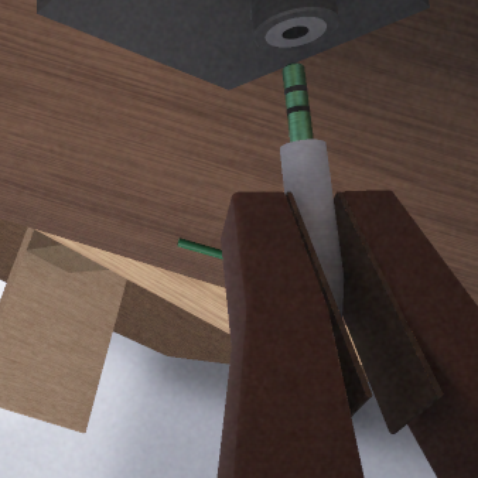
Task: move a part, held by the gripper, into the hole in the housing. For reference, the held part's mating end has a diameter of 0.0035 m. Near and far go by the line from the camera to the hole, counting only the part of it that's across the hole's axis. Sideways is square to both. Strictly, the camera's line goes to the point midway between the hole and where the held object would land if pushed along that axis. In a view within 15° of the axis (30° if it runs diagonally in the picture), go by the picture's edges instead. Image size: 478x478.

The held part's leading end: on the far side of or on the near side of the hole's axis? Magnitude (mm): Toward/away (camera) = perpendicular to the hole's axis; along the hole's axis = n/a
0 mm
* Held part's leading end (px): (292, 66)
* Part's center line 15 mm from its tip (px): (303, 152)
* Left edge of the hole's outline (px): (282, 35)
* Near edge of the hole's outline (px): (294, 26)
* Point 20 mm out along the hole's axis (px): (309, 144)
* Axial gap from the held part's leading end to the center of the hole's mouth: 6 mm
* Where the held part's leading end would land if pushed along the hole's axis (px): (288, 32)
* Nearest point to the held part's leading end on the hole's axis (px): (299, 66)
